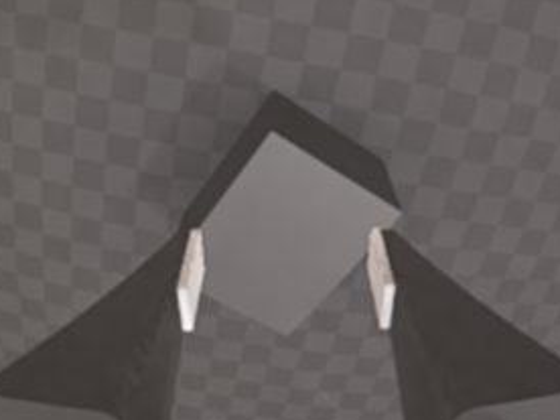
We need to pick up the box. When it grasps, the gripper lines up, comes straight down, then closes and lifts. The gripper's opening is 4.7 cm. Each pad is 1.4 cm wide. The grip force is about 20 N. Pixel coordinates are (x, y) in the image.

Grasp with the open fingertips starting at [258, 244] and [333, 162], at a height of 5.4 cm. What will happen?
The fingers miss it, and close on air.
